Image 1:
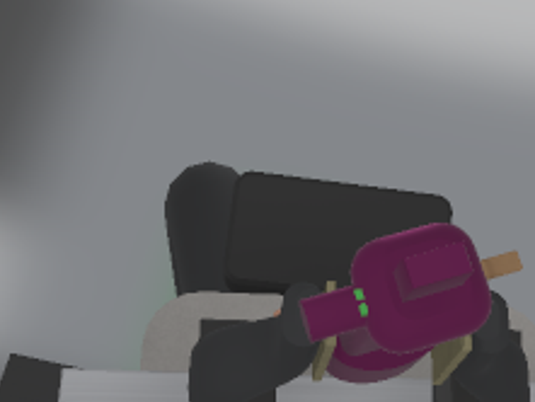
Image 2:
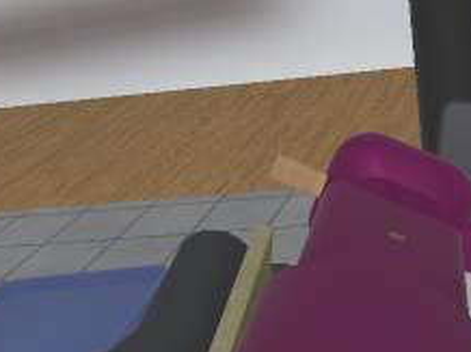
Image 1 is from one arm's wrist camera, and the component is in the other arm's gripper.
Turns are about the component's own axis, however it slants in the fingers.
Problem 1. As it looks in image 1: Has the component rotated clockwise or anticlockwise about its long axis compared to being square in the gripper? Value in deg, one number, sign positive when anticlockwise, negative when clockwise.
+18

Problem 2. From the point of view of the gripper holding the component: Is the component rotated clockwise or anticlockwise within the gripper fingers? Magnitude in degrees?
Clockwise, 18 degrees
